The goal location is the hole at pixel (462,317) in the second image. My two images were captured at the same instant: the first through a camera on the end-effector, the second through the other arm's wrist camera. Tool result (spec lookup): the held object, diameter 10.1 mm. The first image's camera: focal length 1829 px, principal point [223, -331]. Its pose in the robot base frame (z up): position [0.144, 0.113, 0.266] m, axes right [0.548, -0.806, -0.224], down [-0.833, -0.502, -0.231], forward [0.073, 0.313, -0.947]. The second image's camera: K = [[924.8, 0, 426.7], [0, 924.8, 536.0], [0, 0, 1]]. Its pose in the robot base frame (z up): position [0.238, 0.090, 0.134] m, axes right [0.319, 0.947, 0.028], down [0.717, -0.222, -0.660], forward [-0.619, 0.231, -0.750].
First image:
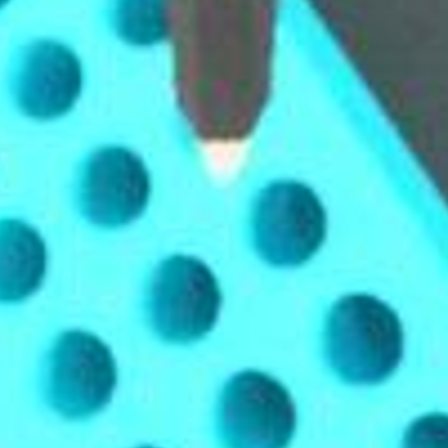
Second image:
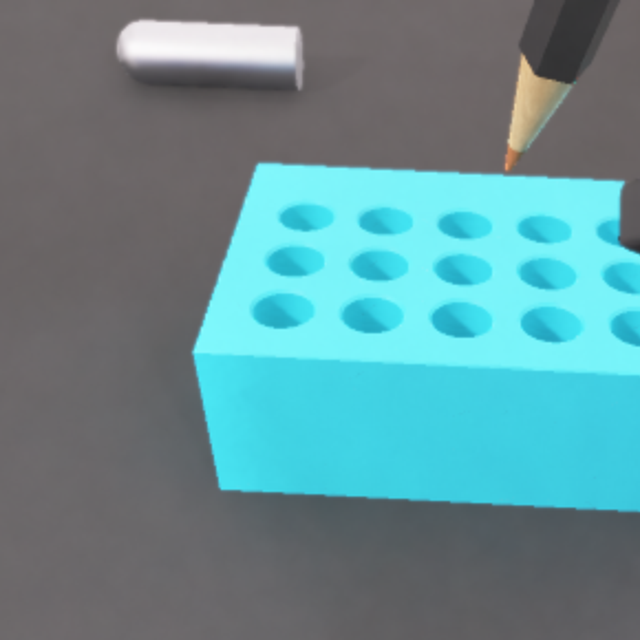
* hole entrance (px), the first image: [283, 223]
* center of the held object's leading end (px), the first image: [223, 179]
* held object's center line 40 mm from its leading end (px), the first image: [223, 25]
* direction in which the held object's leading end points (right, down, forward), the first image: [0.00, 0.58, 0.82]
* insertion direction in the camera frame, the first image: [0.22, 0.23, 0.95]
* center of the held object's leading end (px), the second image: [508, 168]
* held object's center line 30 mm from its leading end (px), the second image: [574, 6]
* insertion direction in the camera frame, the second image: [-0.03, 0.66, 0.75]
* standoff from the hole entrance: 29.8 mm
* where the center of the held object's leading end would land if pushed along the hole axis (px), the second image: [492, 328]
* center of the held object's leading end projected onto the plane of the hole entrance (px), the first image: [276, 171]

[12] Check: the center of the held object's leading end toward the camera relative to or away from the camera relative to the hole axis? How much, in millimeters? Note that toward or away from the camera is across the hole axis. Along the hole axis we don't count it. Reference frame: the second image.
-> toward, 2.6 mm

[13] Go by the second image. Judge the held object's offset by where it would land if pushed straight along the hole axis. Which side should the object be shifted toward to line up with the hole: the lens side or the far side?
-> the far side

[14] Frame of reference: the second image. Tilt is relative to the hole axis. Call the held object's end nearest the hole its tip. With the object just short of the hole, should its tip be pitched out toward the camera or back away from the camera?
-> Out toward the camera

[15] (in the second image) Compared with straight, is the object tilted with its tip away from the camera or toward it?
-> It's tilted with its tip away from the camera.

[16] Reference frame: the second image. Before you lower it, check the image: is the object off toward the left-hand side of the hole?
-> No

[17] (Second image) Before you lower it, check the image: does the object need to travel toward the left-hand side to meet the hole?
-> Yes

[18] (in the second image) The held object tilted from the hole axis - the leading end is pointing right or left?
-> left

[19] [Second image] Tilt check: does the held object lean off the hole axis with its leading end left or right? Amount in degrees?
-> left, 12°
